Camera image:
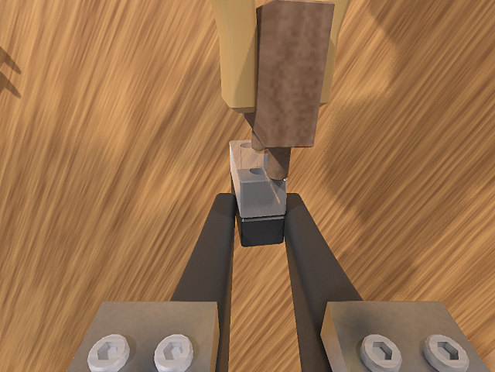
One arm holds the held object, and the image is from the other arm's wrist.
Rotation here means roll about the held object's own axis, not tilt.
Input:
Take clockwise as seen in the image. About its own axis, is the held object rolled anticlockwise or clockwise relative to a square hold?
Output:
Clockwise
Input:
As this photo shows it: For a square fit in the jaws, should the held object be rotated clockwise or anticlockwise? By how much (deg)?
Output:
Anticlockwise, 3 degrees
